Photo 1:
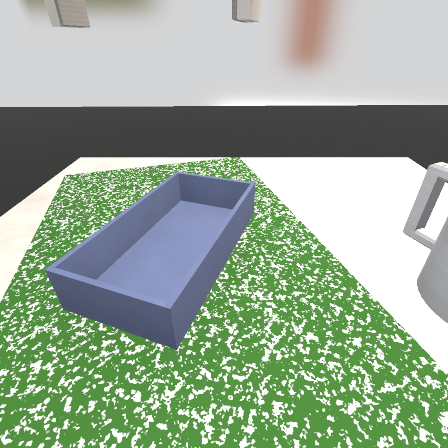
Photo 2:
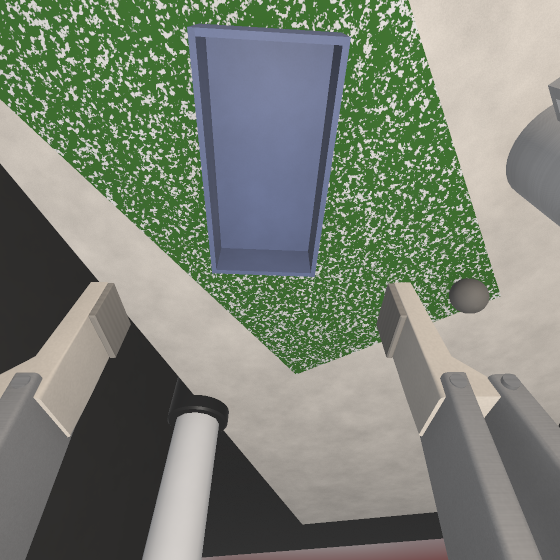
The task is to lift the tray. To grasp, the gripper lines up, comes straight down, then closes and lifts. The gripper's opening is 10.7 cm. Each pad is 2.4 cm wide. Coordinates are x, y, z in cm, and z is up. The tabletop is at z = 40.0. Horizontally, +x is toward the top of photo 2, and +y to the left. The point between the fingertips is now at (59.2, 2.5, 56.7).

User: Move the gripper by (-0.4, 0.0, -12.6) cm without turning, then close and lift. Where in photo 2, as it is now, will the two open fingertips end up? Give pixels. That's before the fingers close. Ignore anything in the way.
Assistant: (187, 184) and (337, 185)

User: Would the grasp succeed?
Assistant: No.

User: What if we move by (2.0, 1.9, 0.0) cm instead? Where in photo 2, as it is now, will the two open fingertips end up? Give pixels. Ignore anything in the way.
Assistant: (56, 265) and (342, 265)

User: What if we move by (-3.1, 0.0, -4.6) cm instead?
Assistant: (167, 287) and (352, 287)

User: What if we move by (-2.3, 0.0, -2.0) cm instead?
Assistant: (151, 309) and (362, 309)

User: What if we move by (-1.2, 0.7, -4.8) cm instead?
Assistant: (148, 258) and (344, 259)
